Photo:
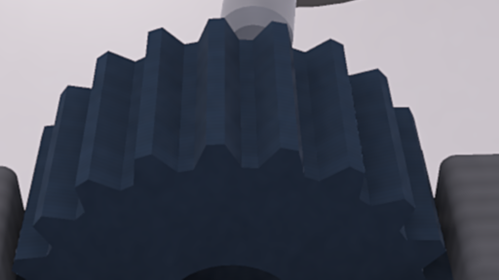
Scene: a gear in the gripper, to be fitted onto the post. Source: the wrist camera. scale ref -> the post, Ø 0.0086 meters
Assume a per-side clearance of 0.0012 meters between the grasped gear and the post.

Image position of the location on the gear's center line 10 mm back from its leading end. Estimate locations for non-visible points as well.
x=230, y=254
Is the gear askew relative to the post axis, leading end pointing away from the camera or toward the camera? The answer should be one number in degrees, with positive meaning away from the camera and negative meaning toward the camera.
1
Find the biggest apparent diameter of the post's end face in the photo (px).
50 px
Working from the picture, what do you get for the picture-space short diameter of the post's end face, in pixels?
40 px
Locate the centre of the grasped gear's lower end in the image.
x=230, y=175
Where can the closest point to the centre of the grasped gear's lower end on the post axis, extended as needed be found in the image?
x=237, y=179
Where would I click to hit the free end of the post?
x=254, y=45
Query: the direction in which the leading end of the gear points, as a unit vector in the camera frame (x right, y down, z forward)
[0.01, -0.56, 0.83]
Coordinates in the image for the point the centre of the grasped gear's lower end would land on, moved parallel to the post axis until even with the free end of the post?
x=247, y=41
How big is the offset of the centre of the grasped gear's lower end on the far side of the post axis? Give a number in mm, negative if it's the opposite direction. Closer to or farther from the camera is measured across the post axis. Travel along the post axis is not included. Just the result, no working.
0
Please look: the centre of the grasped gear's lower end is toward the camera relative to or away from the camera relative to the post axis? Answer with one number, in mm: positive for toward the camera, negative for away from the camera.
0
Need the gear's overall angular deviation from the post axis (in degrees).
6°
